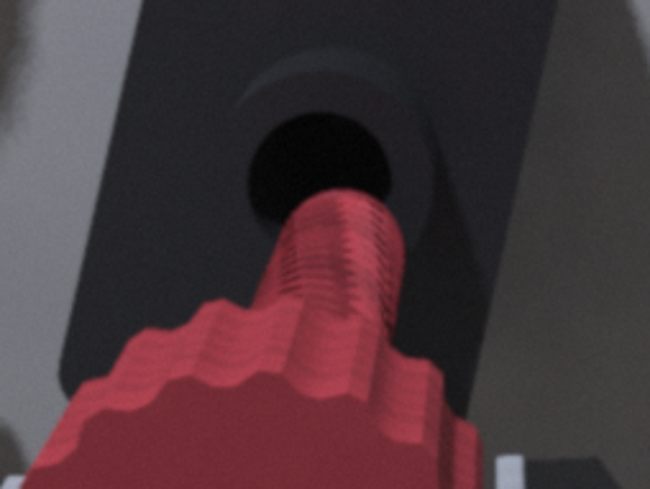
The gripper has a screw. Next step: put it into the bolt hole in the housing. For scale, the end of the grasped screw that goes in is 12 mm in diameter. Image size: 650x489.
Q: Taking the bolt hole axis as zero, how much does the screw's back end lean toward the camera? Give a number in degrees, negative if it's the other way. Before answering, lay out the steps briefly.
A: If it were straight, the screw would be seen about 22° from end-on
It's seen about 22° from end-on
Its back end leans 22 - 22 = 0°
Answer: 0

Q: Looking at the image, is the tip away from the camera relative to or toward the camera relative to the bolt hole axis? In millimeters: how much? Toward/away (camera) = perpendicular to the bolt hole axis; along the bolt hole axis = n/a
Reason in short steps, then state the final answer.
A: Tip at (341, 251), bolt hole at (319, 184)
Gap along the axis ≈ 0.2 mm
Pushed straight in, it lands at (342, 250)
Its miss has a component of 57.2 px away from the camera
Scale that way ≈ 10.84 px/mm
Offset = 57.2 / 10.84 = 5.3 mm
Answer: 5.3 mm away

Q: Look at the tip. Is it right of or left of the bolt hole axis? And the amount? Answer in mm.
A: 3.9 mm right

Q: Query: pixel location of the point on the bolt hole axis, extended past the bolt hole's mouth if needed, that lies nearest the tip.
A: (319, 184)

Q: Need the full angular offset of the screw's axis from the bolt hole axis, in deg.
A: 0
